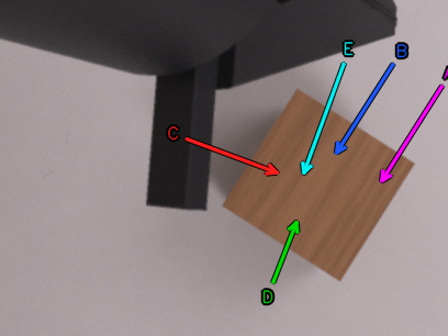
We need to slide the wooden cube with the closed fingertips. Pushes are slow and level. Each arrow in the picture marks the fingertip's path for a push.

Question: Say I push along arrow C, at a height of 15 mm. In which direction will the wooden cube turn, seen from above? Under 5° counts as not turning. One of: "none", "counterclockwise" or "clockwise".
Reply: none
